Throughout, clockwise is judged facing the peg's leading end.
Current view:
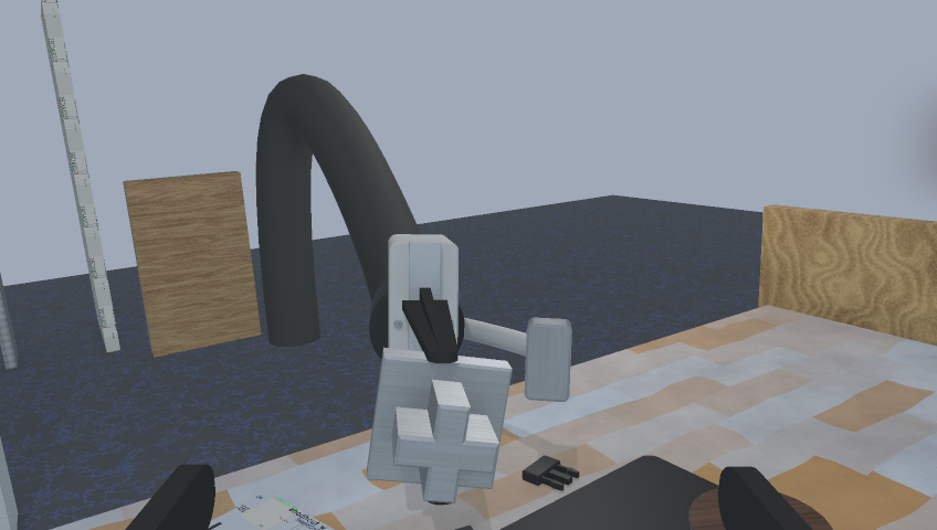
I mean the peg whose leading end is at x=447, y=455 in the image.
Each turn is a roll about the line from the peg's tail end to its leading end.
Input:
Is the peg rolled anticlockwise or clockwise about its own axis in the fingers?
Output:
clockwise
